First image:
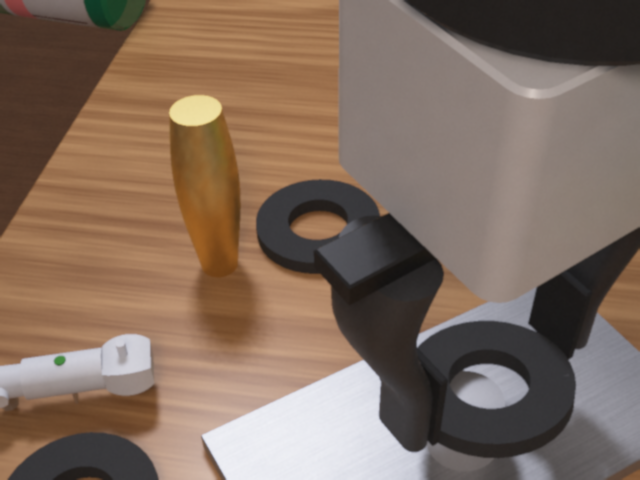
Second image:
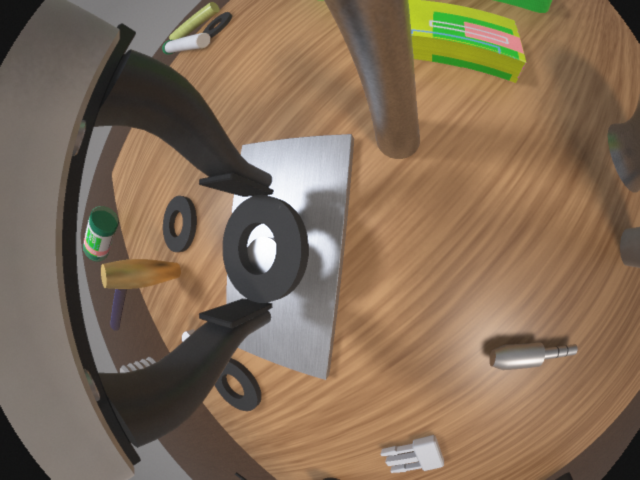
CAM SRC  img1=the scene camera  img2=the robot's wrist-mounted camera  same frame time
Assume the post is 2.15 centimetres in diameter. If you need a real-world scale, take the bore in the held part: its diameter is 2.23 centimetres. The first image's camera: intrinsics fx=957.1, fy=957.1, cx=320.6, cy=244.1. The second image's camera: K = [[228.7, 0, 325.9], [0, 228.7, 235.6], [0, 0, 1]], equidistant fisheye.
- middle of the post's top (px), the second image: [262, 260]
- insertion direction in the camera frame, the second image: [0.34, 0.03, 0.94]
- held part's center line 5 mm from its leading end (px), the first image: [489, 380]
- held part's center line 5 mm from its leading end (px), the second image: [257, 248]
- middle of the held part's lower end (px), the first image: [488, 392]
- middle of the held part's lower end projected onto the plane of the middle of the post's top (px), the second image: [267, 248]
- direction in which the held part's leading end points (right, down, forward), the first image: [0.09, 0.78, 0.61]
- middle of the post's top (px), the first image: [466, 400]
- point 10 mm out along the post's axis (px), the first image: [468, 378]
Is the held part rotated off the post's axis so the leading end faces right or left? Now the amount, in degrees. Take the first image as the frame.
right, 4°
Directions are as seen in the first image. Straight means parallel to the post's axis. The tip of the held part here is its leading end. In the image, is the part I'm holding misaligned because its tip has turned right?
Yes
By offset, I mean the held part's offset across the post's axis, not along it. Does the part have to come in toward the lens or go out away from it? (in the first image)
in
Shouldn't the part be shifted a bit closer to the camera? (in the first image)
Yes
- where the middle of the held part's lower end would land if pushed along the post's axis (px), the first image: [488, 398]
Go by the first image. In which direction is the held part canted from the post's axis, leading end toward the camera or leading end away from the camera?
toward
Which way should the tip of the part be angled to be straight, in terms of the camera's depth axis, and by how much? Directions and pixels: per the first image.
Away from the camera, 5°
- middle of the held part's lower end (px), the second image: [264, 248]
